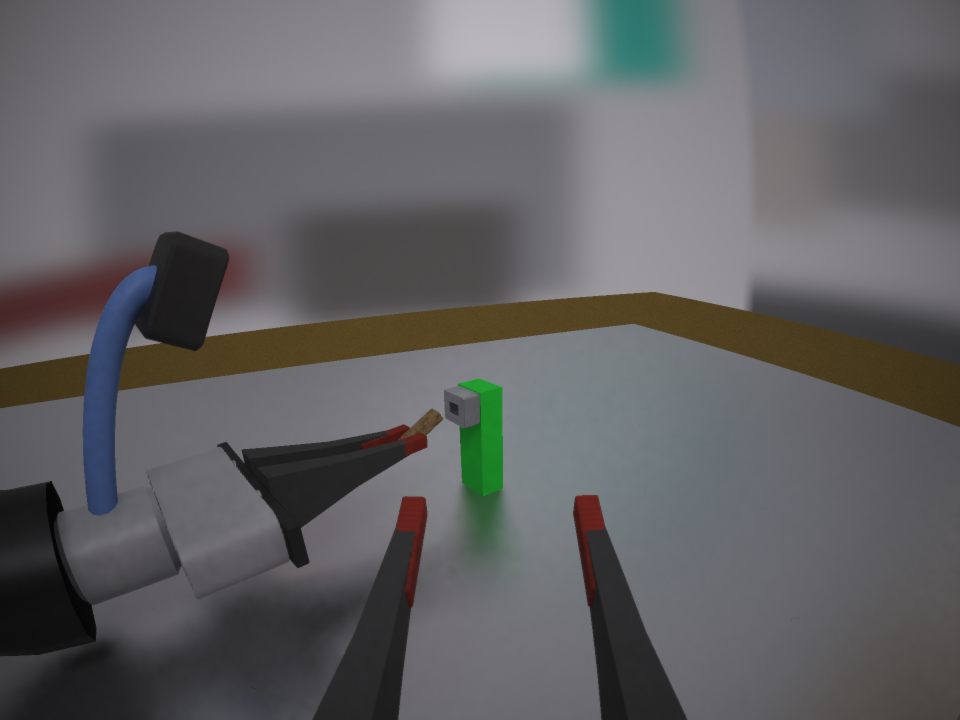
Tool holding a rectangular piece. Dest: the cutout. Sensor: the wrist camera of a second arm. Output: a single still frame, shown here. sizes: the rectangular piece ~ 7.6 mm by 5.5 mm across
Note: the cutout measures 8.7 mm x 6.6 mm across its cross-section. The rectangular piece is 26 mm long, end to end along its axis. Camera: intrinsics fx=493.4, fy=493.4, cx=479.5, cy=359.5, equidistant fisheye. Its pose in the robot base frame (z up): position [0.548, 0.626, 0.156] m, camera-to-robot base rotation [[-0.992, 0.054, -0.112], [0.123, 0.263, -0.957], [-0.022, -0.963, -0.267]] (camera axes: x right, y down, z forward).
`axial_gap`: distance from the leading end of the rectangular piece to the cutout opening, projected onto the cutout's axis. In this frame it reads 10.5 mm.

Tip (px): (437, 413)
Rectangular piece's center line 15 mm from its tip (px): (418, 431)
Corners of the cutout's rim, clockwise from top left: (449, 401), (457, 405), (458, 416), (449, 412)

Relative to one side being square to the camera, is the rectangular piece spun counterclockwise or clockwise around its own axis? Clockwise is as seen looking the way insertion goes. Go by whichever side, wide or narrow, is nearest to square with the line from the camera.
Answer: Clockwise
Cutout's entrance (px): (453, 408)

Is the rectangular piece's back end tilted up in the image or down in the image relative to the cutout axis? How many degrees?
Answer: Down, 27°

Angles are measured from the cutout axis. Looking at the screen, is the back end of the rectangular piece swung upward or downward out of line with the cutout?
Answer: downward

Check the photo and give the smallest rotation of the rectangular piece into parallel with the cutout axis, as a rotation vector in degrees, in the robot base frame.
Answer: [15, -27, 1]
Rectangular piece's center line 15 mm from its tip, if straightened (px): (414, 419)
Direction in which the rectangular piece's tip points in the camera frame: [0.69, -0.64, 0.34]

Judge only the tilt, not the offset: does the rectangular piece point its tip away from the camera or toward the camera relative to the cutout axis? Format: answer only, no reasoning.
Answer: Toward

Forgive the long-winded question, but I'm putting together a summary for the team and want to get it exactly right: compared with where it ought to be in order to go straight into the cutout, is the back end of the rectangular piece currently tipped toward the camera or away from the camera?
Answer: Away

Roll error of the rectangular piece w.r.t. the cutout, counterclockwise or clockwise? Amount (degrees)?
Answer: Hard to tell from this view: probably between 16° clockwise and 18° counterclockwise. A closer look or another angle would help.

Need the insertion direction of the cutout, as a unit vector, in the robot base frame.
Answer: [-0.87, -0.50, 0.00]
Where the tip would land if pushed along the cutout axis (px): (453, 408)

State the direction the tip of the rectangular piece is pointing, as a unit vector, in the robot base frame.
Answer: [-0.76, -0.41, 0.51]
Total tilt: 31°
